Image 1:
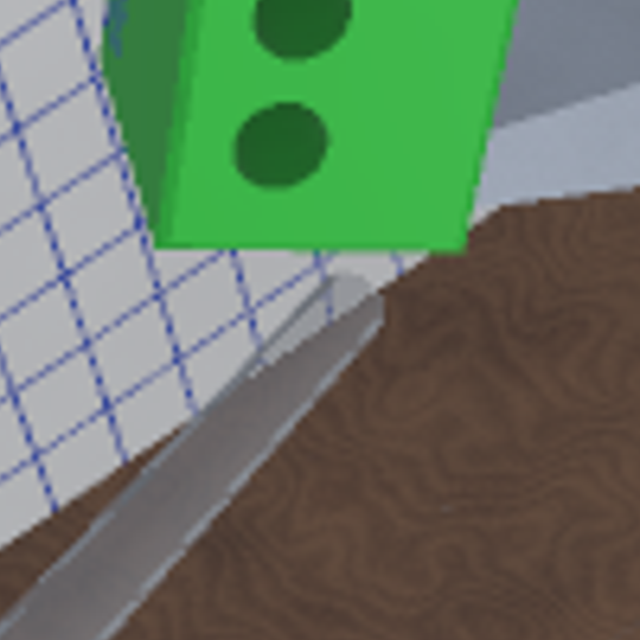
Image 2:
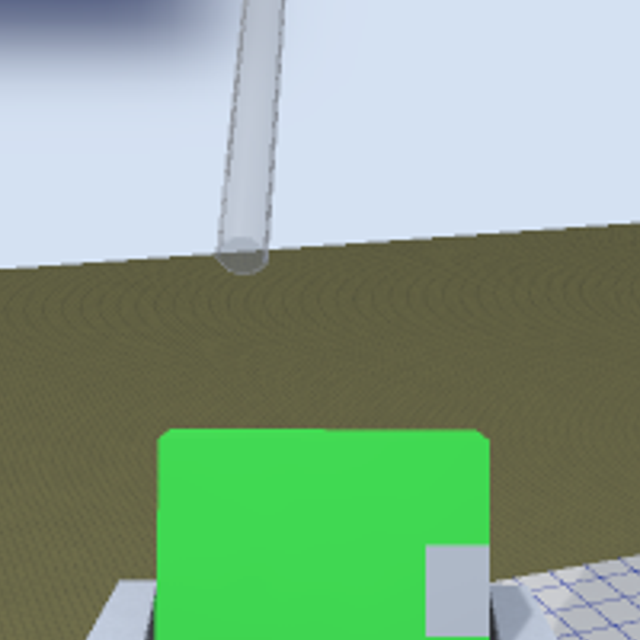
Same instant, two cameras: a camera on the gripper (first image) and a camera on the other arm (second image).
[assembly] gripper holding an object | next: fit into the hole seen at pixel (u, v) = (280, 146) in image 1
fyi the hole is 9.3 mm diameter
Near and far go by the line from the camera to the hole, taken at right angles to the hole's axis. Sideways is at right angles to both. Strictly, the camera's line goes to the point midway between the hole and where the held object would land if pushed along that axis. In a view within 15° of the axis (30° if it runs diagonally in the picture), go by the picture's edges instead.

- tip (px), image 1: (348, 306)
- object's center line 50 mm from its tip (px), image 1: (113, 567)
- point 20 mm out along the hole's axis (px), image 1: (321, 243)
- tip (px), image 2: (242, 255)
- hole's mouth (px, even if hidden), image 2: (275, 444)
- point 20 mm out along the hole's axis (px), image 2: (277, 288)
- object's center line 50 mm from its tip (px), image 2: (262, 24)
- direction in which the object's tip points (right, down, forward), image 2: [-0.04, 0.79, -0.61]
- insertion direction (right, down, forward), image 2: [-0.01, 1.00, -0.09]
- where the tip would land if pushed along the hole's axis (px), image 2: (239, 442)
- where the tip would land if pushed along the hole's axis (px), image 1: (298, 187)
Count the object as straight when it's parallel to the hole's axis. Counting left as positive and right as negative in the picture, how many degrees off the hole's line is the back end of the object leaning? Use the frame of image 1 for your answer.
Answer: 28°
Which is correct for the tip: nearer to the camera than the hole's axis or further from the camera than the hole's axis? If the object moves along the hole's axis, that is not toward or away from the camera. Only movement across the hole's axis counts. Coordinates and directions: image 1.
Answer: further
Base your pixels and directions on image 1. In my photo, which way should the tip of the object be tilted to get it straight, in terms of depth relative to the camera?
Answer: Toward the camera
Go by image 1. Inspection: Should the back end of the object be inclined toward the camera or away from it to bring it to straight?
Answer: The back end should be inclined 17° away from the camera.
